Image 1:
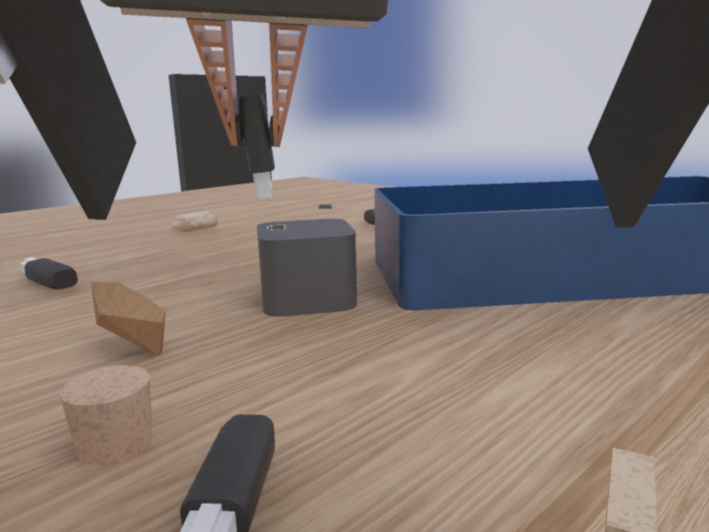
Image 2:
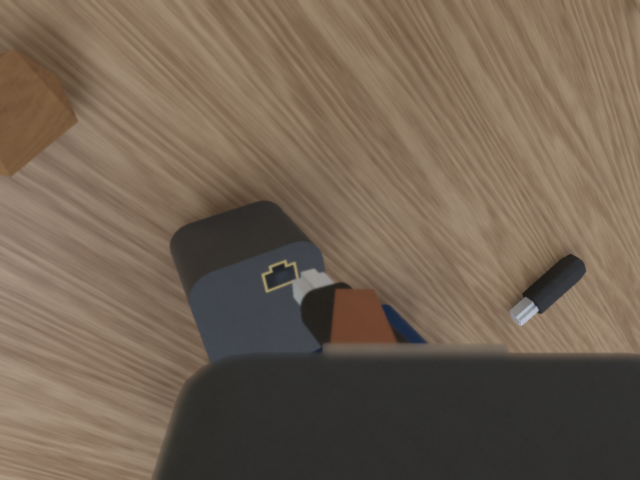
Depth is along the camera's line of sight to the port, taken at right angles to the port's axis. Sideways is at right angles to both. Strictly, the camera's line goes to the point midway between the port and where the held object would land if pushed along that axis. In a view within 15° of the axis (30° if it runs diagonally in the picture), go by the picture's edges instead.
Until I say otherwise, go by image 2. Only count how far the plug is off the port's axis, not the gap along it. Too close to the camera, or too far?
Too close.

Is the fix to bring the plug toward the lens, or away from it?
Away from the lens, 3.4 mm.

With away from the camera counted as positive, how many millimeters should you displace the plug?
3.4 mm

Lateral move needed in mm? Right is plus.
-6.4 mm

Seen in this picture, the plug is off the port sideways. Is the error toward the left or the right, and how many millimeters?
Toward the right, 6.4 mm

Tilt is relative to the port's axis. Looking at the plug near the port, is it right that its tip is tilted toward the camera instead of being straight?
No

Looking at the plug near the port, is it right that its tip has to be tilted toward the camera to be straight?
Yes

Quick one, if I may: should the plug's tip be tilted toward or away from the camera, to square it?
Toward

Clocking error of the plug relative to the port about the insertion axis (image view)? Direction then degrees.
CW 7 deg
